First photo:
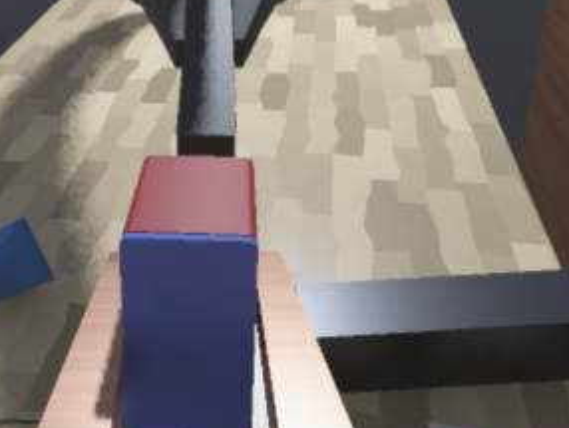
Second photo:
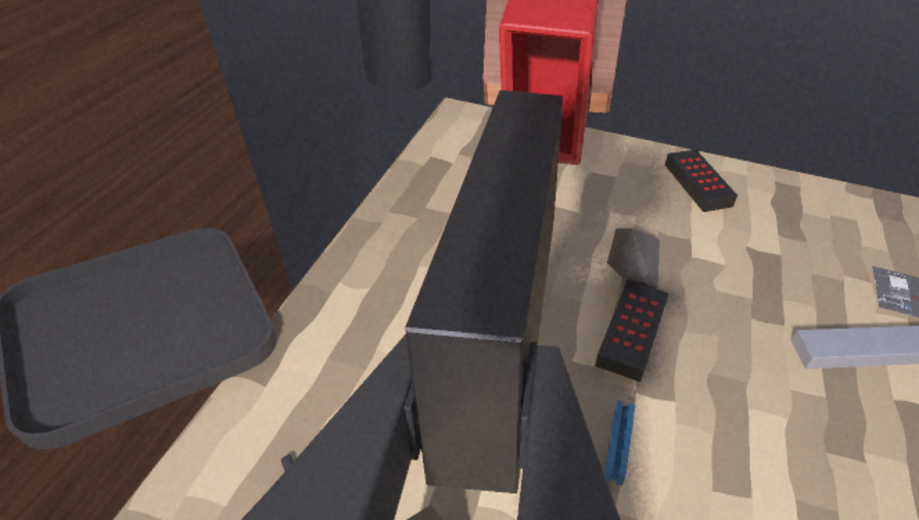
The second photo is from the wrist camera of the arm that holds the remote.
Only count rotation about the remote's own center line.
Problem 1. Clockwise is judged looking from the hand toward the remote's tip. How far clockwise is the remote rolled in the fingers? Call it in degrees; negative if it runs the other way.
0

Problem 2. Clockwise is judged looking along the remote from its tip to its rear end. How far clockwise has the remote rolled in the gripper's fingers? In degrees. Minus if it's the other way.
0
